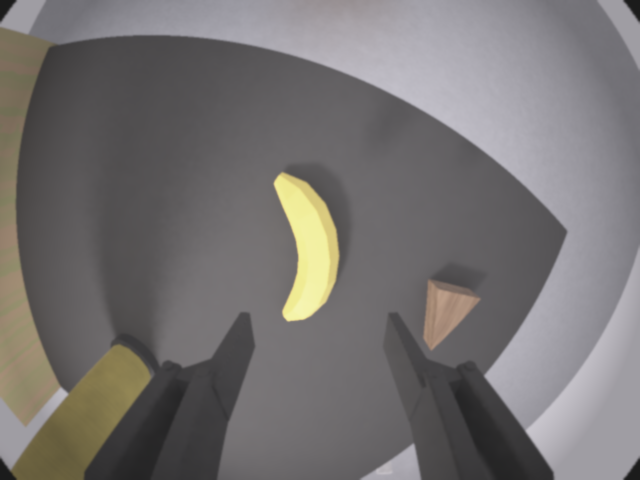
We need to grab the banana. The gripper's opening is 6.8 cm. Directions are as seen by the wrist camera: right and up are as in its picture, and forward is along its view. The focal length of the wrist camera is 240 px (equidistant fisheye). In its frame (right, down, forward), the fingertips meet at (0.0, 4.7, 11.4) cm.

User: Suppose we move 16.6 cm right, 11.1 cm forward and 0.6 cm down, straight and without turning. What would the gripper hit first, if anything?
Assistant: The triangular wooden block

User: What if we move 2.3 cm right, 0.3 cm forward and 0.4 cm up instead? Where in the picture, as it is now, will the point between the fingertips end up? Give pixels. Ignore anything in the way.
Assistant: (364, 322)

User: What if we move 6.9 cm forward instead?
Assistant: (319, 299)

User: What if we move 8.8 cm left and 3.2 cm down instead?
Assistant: (176, 368)

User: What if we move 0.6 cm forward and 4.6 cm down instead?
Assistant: (319, 397)

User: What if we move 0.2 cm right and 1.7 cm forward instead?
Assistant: (322, 322)

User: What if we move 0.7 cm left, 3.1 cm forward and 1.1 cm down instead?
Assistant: (308, 330)

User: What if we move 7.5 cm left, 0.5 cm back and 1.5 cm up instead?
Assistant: (177, 300)

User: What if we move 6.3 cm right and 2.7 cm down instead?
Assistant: (429, 368)
